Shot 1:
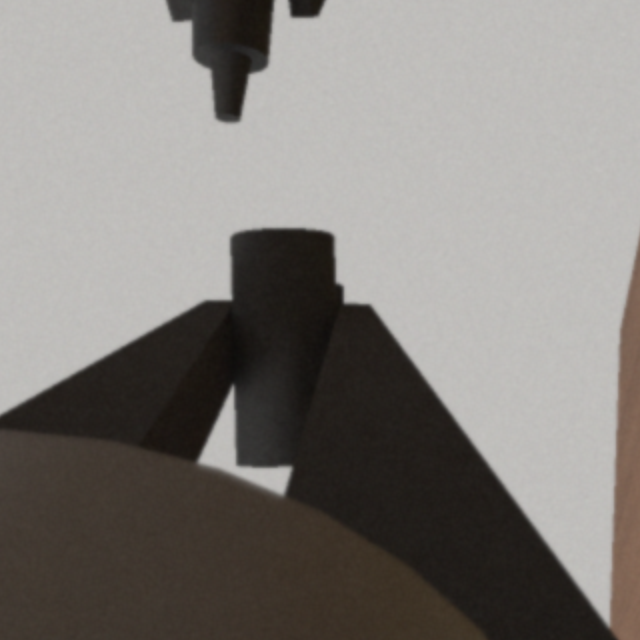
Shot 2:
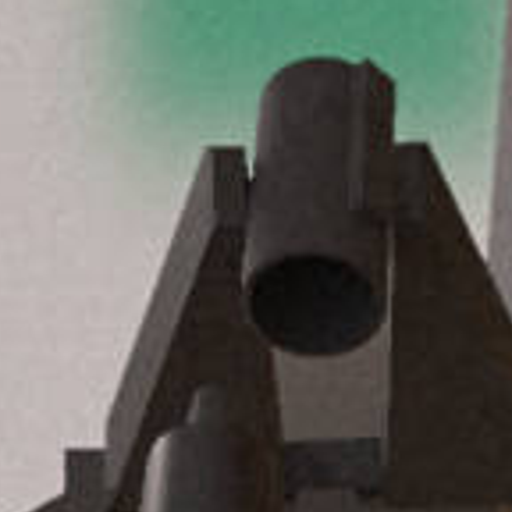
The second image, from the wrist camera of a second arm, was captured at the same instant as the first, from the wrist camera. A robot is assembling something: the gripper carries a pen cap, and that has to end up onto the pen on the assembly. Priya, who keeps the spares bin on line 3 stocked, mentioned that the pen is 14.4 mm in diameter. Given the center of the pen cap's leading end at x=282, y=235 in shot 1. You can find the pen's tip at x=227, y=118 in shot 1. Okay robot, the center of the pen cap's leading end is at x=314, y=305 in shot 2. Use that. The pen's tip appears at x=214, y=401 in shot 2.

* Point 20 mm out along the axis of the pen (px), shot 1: x=222, y=232
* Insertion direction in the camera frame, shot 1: [0.02, -0.99, 0.11]
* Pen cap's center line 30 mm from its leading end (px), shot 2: x=322, y=148
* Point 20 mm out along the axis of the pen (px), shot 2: x=218, y=288
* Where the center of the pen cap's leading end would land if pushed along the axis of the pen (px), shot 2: x=318, y=424
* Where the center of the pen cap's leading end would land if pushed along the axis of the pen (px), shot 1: x=288, y=112
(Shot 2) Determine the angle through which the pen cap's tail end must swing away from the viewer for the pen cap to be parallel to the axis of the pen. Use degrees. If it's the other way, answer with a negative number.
4.9
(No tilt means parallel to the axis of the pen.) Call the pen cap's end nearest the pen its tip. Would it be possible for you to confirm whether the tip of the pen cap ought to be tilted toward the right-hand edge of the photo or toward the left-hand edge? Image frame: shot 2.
It ought to be tilted toward the right-hand edge.
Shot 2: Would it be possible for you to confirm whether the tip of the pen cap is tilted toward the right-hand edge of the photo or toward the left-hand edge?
It is tilted toward the left-hand edge.
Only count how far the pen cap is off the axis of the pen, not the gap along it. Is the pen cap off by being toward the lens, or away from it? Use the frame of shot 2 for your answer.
Away from the lens, 2.9 mm.
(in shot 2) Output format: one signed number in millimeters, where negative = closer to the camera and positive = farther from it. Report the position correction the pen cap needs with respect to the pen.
-2.9
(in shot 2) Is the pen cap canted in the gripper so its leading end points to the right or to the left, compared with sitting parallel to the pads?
Left
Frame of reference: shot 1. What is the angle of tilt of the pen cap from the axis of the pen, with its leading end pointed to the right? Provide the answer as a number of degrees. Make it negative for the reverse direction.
-4.0
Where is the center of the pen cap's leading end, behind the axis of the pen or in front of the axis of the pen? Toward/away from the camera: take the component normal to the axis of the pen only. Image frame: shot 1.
In front
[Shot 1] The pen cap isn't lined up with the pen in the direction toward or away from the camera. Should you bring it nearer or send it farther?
Farther
